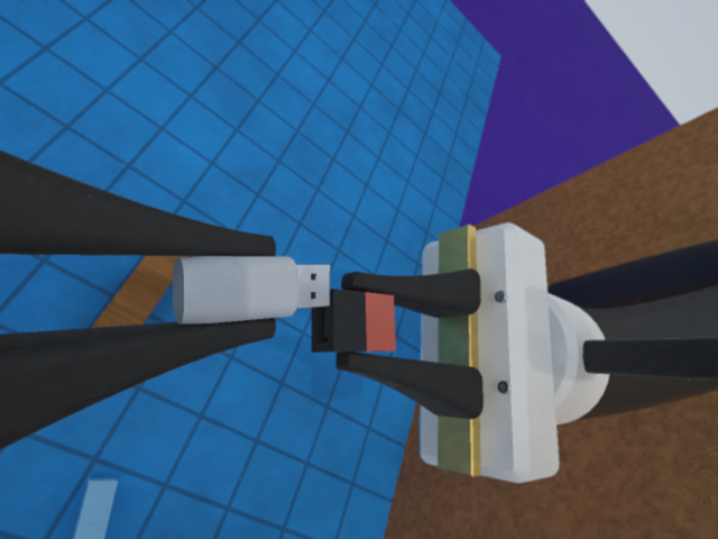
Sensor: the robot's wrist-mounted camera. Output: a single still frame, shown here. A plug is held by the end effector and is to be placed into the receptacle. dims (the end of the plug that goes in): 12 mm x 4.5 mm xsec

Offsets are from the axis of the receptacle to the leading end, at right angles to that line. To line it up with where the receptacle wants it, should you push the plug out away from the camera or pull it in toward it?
Push out
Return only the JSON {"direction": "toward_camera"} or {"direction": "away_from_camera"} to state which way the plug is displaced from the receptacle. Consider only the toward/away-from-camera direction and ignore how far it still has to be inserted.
{"direction": "toward_camera"}
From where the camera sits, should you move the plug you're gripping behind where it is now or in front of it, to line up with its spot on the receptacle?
Behind
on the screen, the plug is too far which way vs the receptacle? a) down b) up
b
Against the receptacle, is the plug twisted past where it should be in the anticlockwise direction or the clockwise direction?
clockwise
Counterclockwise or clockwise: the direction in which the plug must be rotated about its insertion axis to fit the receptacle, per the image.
counterclockwise
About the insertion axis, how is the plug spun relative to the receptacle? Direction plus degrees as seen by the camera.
CW 11°
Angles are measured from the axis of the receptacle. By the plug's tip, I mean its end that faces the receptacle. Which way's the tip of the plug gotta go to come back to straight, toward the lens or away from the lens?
Away
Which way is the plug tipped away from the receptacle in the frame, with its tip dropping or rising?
rising
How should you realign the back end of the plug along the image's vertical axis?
Tilt it up
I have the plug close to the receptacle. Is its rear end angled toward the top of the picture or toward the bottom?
Bottom
